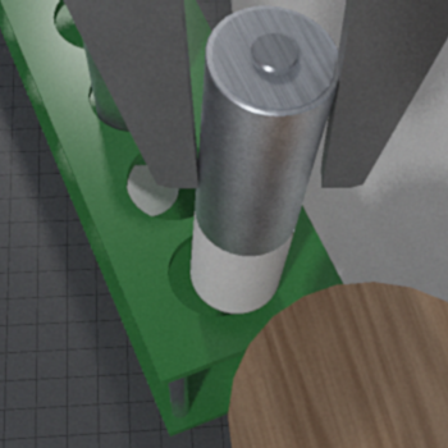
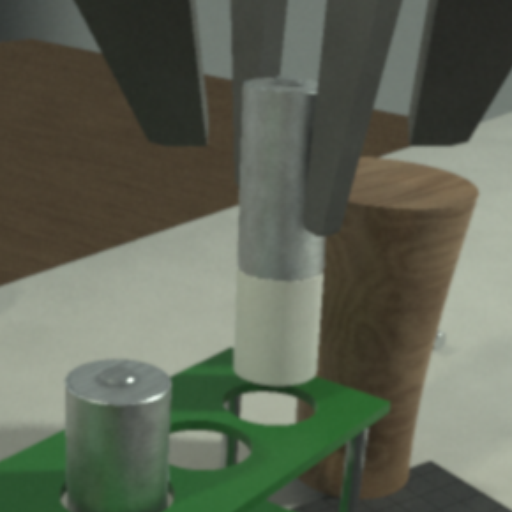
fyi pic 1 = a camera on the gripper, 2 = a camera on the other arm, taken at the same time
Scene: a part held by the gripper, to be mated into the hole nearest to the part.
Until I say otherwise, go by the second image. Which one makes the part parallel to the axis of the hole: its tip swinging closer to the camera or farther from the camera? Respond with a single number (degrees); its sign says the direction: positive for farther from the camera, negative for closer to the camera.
+2.4

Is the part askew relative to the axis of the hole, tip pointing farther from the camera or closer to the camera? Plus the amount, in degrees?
2.4 degrees closer

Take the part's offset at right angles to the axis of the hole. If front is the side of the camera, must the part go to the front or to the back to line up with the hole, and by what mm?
To the front, 5.6 mm.

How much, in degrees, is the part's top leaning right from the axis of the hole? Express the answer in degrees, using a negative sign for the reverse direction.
-1.5
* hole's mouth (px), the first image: [216, 272]
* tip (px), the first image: [235, 273]
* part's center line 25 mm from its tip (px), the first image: [245, 216]
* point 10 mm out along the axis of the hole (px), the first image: [217, 251]
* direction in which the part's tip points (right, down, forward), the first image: [-0.11, 0.34, 0.93]
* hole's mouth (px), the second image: [270, 402]
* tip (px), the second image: [274, 370]
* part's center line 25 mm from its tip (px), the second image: [279, 275]
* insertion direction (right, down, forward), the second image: [-0.08, 0.89, 0.46]
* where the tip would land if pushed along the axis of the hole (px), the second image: [273, 393]
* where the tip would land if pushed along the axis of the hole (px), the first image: [234, 285]
